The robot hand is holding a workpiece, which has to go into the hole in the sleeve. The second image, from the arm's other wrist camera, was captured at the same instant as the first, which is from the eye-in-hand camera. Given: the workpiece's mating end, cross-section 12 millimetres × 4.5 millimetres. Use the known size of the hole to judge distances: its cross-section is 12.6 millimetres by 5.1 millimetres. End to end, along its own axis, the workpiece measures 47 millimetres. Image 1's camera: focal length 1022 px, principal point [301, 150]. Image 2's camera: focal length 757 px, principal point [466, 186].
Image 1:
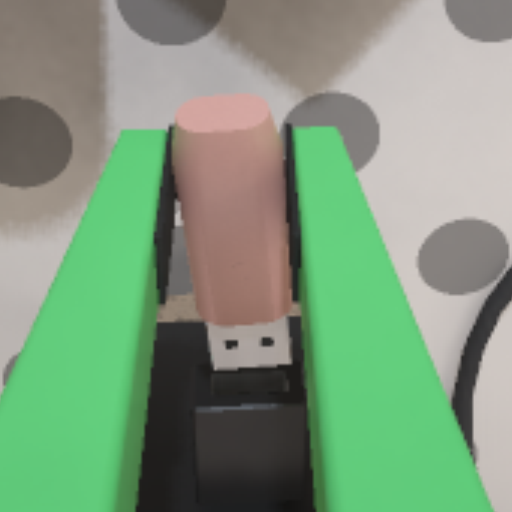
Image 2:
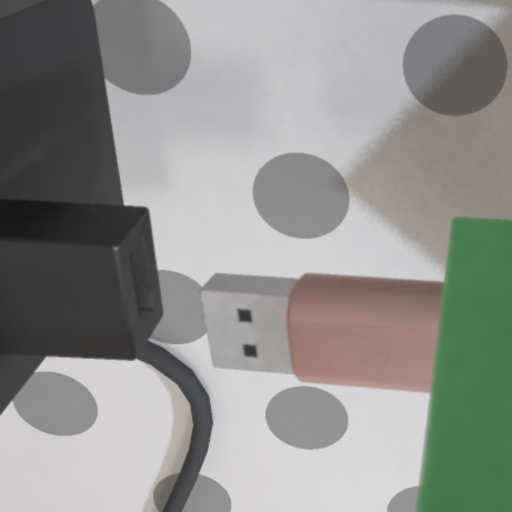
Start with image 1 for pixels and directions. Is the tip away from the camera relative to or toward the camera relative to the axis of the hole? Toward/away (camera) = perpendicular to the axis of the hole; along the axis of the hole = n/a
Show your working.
Image 1: tip at [252, 356], hole at [248, 382]
Image 2: tip at [213, 320], hole at [142, 283]
Let g be the gap along the axis, d the offset away from image 1's camera, and s the offset to the right in image 1
s ≈ 0.6 mm
In image 1 it looks 3.9 mm out along the axis: 0.74 g + 0.67 d = 3.9
In image 2 it looks 9.0 mm out along the axis: 0.93 g + 0.31 d + 0.19 s = 9.0
Solving: g = 12.1 mm, d = -7.5 mm
=> toward

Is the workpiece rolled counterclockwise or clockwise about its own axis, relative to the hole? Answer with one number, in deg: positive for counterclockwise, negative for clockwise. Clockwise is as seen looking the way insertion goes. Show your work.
Across its tip, its midline runs from [213, 359] to [291, 353]
Matched to the hole, that would run from [213, 360] to [290, 352]
So it's rolled about 2° clockwise
=> -2

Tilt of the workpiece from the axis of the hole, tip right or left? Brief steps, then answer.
Tip at [252, 356]
30 mm back along its center line: [234, 210]
If it were straight, that would be at [250, 190]
The difference has a component of 16.1 px left
At about 7.3 px/mm, that's 16.1 / 7.3 = 2.2 mm
Its back end leans asin(2.2 / 30) = 4° that way, so its tip points right
=> right

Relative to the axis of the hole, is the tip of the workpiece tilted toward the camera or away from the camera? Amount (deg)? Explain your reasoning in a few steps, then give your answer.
If it were straight, the workpiece would be seen about 49° from end-on
It's seen about 41° from end-on
Its back end leans 49 - 41 = 8° toward the camera, so its tip points away from the camera
=> away, 8 degrees

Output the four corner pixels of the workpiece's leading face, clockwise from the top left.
[213, 348], [290, 342], [291, 365], [212, 371]

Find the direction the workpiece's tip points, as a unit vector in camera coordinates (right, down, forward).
[0.05, 0.78, 0.62]

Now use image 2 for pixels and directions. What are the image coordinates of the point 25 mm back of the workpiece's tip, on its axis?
[400, 334]

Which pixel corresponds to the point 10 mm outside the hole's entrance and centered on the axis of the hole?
[215, 287]

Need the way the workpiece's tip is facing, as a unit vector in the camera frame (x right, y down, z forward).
[-0.99, -0.05, 0.14]

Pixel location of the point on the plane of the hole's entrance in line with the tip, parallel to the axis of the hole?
[121, 315]

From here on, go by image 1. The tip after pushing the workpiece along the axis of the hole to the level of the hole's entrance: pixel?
[252, 413]

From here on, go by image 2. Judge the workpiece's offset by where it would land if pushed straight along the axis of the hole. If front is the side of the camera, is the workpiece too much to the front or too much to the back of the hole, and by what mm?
Too much to the front, 5.6 mm.

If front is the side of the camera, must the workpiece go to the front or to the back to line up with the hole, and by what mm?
To the back, 5.6 mm.
